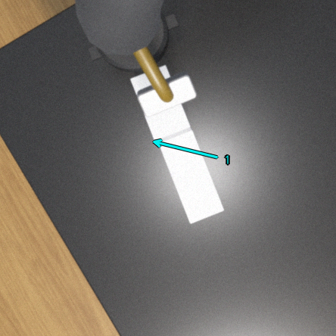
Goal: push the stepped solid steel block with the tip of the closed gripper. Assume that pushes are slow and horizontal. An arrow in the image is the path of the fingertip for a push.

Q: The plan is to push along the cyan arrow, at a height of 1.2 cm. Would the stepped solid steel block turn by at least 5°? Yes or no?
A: Yes

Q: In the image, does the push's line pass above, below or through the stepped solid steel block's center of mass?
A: Below it

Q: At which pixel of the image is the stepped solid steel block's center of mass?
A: (169, 122)
